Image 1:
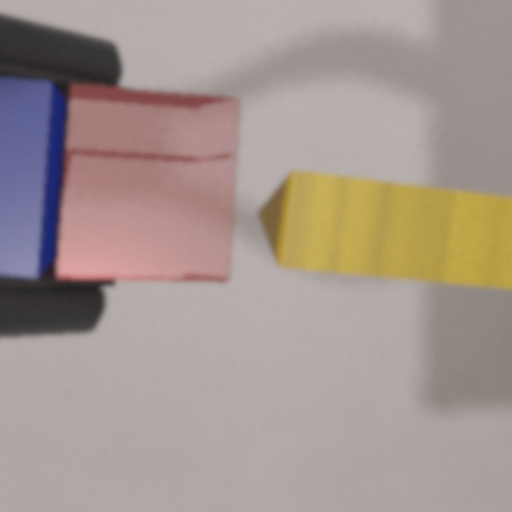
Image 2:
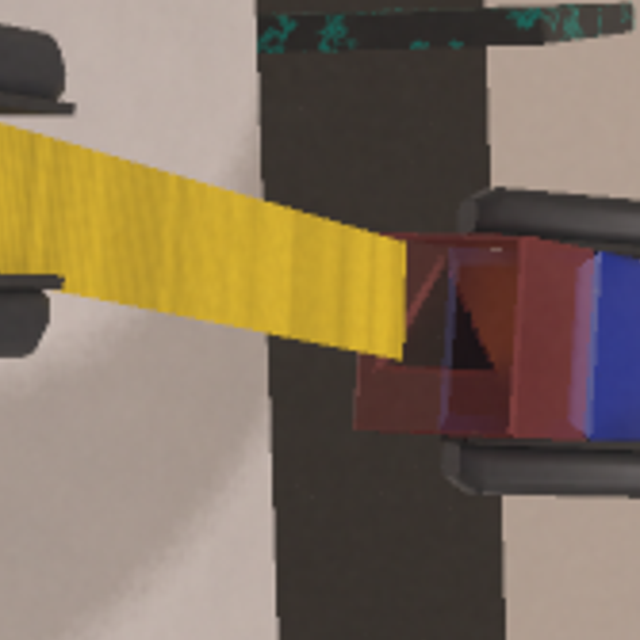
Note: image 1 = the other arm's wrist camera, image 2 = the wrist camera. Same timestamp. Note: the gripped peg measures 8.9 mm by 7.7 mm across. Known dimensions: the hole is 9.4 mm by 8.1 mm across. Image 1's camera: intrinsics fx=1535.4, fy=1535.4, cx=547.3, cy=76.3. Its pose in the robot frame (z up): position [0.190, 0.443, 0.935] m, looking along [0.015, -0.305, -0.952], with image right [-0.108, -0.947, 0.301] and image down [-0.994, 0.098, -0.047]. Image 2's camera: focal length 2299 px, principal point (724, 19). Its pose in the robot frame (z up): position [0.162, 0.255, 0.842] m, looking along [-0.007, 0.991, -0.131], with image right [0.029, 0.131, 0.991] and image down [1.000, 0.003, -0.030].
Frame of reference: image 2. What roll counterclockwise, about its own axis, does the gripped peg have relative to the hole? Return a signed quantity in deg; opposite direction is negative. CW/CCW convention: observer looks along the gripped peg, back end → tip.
-26

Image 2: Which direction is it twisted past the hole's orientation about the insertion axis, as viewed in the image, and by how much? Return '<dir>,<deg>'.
clockwise,26

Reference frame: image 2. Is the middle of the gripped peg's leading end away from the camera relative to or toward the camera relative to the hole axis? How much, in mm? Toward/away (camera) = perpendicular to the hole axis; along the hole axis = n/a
2.3 mm away

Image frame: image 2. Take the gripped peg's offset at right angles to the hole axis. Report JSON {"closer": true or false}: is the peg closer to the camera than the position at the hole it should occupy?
{"closer": false}

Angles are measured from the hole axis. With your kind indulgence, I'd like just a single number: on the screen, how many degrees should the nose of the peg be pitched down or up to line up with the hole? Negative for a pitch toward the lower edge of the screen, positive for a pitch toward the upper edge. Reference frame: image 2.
+3°

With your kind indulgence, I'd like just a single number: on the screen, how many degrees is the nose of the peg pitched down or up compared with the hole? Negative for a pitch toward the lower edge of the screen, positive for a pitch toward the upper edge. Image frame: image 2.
-3°

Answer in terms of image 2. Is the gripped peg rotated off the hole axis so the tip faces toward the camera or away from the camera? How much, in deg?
2° toward

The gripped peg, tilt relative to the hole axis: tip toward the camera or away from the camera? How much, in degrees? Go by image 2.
2° toward
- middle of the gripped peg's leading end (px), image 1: (272, 216)
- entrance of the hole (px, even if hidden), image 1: (213, 191)
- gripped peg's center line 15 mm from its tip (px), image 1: (419, 232)
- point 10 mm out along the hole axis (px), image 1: (319, 197)
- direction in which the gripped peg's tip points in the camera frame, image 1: [-0.86, -0.15, -0.49]
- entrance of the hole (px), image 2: (437, 333)
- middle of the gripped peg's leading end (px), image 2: (376, 303)
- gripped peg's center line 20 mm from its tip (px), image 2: (235, 269)
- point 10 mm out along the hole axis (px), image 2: (378, 327)
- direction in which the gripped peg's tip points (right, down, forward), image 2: [0.34, 0.23, 0.91]
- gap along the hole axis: 6.3 mm
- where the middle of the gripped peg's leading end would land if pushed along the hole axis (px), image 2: (413, 308)
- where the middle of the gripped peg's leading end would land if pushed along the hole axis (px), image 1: (205, 212)

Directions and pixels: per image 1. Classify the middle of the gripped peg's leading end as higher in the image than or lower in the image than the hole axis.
lower

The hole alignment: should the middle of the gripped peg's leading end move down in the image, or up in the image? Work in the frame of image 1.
up
